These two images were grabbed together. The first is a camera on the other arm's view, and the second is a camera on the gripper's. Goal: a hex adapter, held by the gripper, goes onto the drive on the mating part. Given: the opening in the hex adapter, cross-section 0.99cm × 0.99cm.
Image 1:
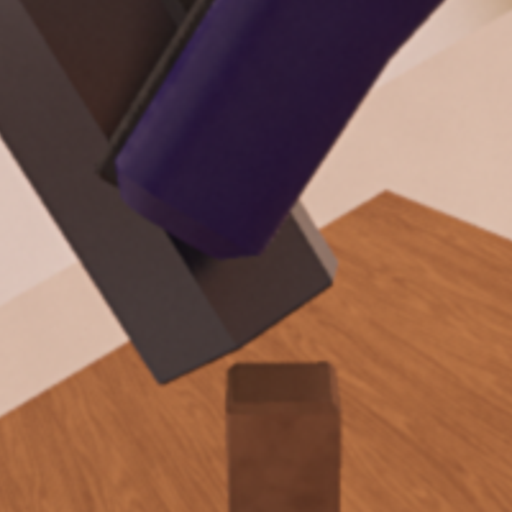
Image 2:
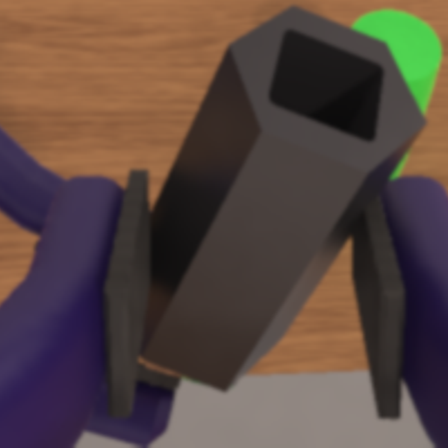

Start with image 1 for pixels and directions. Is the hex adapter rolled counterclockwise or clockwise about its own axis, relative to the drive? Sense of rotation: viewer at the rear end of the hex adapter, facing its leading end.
Clockwise
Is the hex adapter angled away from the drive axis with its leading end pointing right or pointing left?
Right
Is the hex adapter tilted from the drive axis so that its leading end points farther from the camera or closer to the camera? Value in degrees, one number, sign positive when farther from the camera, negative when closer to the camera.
-14
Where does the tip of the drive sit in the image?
(282, 381)
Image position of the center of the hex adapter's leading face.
(252, 324)
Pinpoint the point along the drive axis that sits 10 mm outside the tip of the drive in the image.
(280, 269)
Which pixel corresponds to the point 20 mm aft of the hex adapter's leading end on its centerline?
(122, 116)
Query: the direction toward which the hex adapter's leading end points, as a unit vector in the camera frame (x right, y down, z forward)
[0.53, 0.84, 0.12]
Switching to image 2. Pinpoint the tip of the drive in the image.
(194, 333)
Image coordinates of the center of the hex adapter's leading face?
(199, 310)
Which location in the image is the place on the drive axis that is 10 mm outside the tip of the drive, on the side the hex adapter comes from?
(190, 330)
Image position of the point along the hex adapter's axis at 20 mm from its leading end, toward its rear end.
(259, 205)
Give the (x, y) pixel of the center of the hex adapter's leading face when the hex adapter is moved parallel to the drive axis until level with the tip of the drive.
(201, 312)
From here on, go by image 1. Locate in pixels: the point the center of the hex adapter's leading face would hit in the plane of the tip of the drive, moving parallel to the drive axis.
(253, 380)
